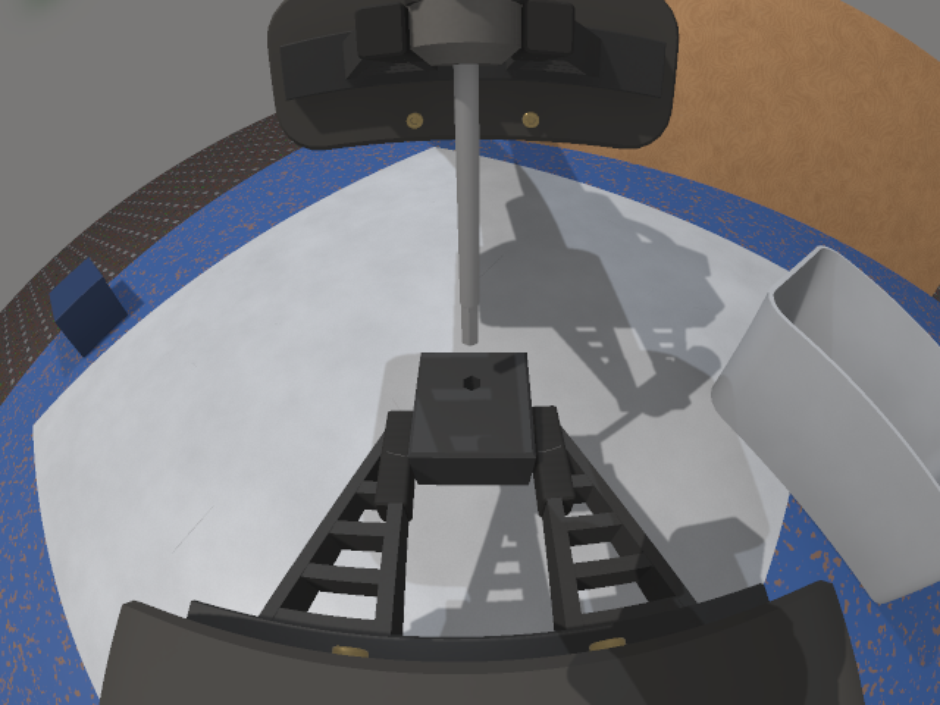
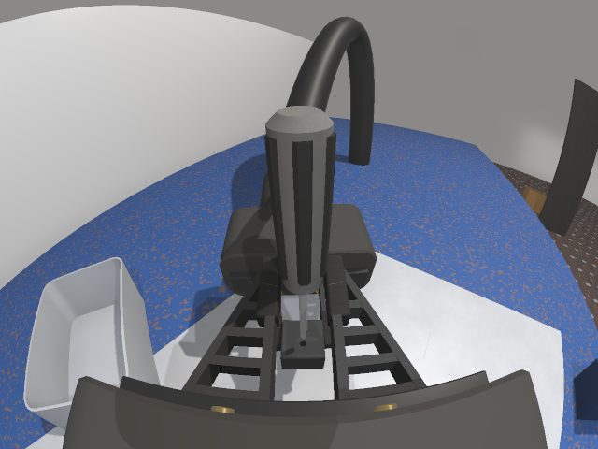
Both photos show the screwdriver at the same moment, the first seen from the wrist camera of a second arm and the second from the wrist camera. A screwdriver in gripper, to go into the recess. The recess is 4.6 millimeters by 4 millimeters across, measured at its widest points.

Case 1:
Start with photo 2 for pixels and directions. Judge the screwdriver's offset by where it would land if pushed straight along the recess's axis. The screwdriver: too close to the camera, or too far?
Too close

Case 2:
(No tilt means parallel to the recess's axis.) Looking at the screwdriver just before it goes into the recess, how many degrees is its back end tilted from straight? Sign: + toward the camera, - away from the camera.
+8.1°

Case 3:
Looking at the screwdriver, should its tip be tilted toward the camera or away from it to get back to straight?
toward
